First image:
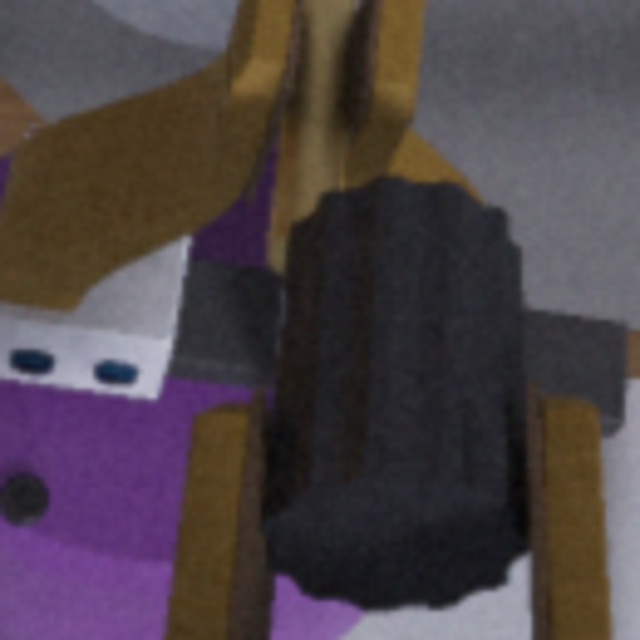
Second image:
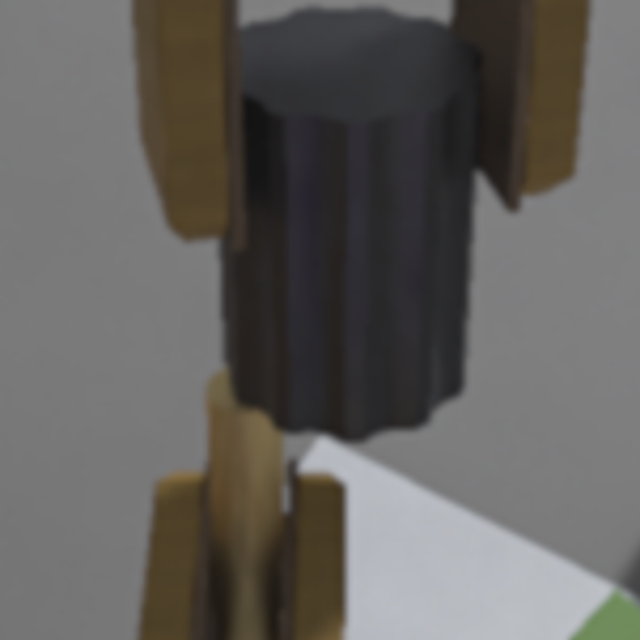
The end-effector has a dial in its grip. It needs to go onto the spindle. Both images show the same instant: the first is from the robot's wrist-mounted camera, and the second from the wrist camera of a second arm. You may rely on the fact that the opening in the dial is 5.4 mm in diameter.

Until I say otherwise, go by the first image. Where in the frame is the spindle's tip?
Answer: (303, 257)
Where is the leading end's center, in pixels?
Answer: (403, 251)
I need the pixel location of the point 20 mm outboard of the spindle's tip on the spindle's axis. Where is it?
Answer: (281, 516)
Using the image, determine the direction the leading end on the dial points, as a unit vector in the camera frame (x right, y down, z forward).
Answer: [-0.01, -0.67, 0.74]
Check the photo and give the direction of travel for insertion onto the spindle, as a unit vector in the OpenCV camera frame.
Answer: [-0.01, -0.67, 0.74]
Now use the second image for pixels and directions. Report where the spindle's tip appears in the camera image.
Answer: (244, 387)
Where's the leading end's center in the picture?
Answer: (345, 363)
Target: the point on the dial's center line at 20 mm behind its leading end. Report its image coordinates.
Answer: (348, 95)
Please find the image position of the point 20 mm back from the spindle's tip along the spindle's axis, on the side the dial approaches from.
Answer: (236, 115)
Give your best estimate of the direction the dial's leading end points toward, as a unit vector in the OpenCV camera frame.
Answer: [-0.01, 0.89, 0.46]
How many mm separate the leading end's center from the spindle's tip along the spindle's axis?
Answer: 0.1 mm
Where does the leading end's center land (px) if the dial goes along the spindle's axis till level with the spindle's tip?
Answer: (345, 365)
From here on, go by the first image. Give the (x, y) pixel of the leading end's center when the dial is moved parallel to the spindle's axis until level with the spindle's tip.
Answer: (403, 249)
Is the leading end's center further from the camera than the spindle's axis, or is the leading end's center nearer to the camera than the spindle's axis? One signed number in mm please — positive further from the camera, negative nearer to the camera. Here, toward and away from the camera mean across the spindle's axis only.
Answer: -1.4
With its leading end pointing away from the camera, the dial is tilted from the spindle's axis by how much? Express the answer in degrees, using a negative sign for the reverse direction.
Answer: 0
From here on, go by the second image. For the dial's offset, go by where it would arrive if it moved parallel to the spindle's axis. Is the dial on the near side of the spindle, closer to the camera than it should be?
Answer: No
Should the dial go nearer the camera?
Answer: Yes
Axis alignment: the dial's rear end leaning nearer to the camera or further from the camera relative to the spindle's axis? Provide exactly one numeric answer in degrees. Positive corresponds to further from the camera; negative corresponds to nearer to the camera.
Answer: 0
